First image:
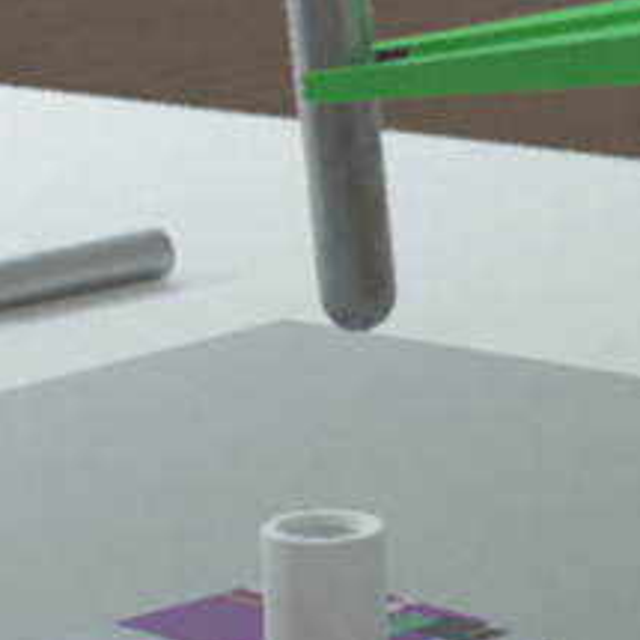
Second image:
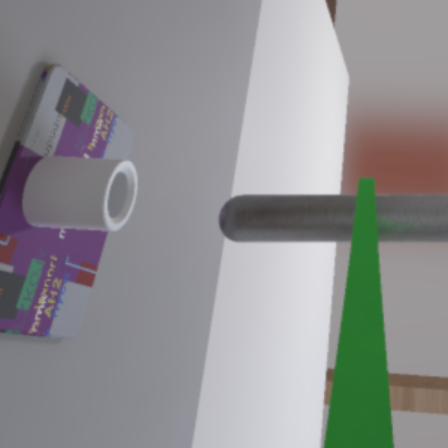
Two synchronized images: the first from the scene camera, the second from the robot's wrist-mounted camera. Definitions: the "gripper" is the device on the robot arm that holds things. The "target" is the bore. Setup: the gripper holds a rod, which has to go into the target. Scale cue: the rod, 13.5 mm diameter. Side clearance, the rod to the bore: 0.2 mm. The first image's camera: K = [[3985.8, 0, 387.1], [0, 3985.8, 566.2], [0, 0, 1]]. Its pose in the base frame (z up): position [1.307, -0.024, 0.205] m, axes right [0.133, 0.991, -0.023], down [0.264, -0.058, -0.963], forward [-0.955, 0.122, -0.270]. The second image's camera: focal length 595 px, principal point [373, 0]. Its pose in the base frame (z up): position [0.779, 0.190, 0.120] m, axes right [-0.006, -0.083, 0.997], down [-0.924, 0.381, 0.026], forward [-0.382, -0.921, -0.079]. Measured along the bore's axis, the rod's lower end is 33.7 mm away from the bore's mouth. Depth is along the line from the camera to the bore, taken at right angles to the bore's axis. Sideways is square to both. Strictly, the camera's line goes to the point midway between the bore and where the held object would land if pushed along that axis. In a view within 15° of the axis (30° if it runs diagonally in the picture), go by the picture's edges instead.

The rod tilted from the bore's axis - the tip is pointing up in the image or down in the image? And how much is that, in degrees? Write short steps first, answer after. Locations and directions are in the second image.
Tip at [219, 218]
50 mm back along its center line: [388, 218]
If it were straight, that would be at [388, 227]
The difference has a component of 9.7 px up in the image
At about 3.65 px/mm, that's 9.7 / 3.65 = 2.7 mm
Its rear end leans asin(2.7 / 50) = 3° that way, so its tip points down in the image
Answer: 3° down
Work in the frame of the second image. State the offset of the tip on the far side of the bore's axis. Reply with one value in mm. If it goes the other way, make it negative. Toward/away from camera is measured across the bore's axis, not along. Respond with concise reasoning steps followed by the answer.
The second image: tip at [219, 218], bore at [121, 194]
The first image: tip at [361, 330], bore at [323, 525]
Let g be the gap along the axis, d the offset away from the second image's camera, and s the offset downward in the second image
s ≈ 5.2 mm
In the second image it looks 28.0 mm out along the axis: 0.9 g + 0.43 d - 0.01 s = 28.0
In the first image it looks 7.4 mm across the axis (right is positive): -0.81 d + 0.59 s = 7.4
Solving: g = 33.7 mm, d = -5.3 mm
Answer: -5.3
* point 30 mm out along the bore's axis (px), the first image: [318, 354]
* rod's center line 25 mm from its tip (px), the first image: [347, 185]
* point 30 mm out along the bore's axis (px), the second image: [215, 199]
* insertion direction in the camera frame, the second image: [-1.00, -0.03, 0.08]
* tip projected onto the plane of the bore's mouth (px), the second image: [110, 212]
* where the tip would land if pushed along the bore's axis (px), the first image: [366, 522]
